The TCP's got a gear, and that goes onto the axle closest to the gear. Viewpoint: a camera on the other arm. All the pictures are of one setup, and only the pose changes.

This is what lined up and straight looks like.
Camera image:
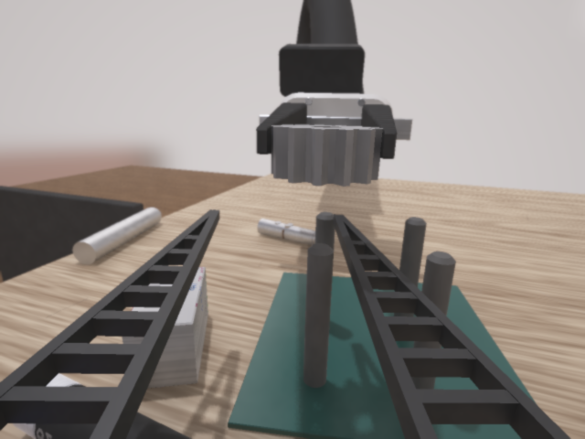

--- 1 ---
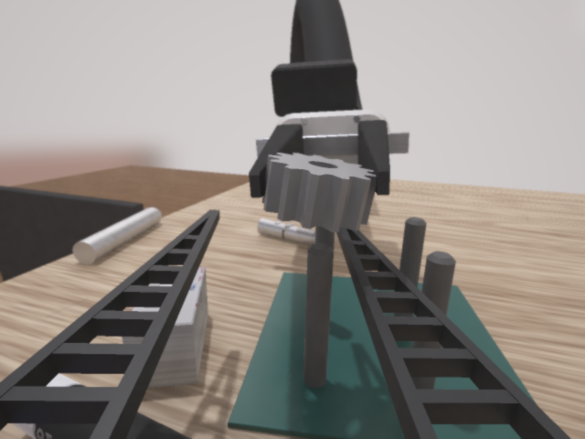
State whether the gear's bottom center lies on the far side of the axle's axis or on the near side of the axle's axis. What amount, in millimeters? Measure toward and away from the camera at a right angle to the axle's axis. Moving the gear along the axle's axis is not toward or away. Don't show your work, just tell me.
near side, 4.1 mm

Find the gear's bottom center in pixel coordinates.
(314, 211)

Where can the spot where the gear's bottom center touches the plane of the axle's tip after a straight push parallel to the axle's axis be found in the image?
(313, 250)

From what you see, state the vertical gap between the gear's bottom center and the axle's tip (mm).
14.1 mm

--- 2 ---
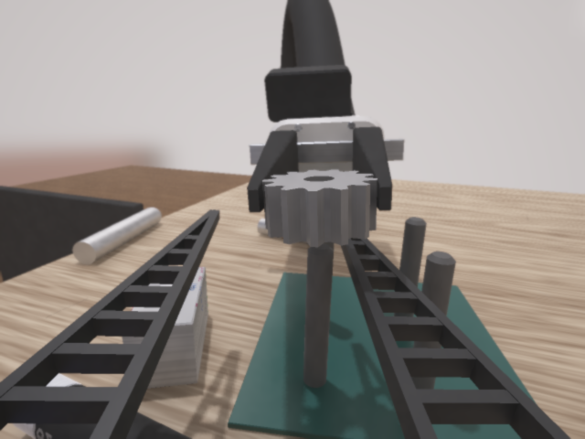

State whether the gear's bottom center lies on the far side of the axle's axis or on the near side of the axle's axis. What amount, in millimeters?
near side, 8.2 mm

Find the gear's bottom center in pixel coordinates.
(320, 226)

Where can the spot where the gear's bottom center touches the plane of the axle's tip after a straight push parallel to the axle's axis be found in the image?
(318, 255)

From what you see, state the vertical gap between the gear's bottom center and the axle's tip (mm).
10.2 mm

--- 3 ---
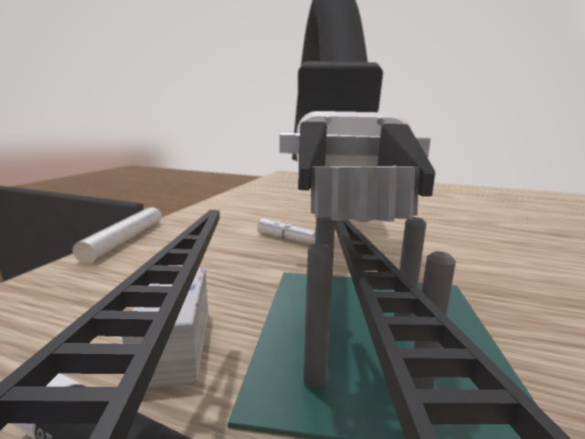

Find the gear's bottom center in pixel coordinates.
(362, 213)

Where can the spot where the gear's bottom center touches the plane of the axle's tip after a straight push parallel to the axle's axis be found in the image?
(359, 248)

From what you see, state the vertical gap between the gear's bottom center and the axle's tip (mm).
13.0 mm

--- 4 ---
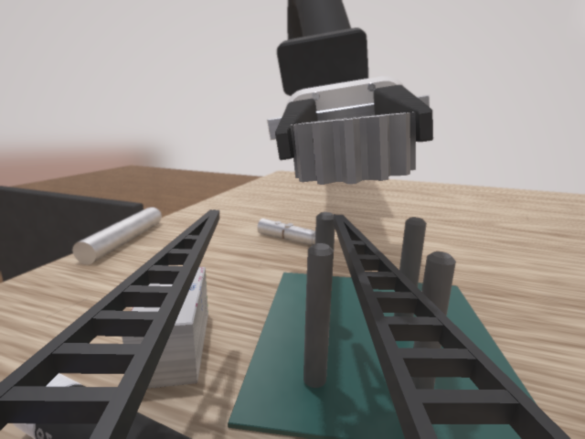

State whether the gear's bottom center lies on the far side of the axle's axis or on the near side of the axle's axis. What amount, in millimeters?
near side, 9.6 mm

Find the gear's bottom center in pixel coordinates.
(353, 172)

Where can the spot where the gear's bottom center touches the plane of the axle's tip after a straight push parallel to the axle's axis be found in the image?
(347, 259)

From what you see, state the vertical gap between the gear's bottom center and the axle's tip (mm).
28.4 mm

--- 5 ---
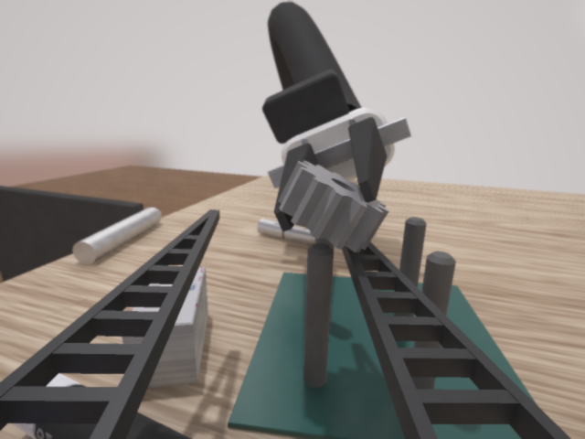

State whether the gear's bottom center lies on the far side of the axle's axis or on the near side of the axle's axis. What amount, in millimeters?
far side, 3.3 mm

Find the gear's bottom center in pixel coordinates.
(322, 223)

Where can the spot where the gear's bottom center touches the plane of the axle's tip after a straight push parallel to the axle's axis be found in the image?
(321, 243)

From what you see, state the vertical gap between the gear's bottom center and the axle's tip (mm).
7.6 mm

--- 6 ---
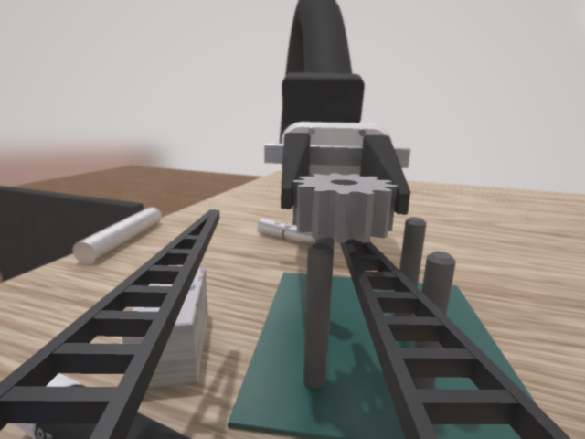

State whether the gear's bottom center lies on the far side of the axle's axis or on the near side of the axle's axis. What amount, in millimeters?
far side, 4.6 mm

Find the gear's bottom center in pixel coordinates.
(341, 225)

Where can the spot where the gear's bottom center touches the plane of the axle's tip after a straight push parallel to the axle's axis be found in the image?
(340, 242)

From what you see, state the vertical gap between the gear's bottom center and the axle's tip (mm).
6.9 mm
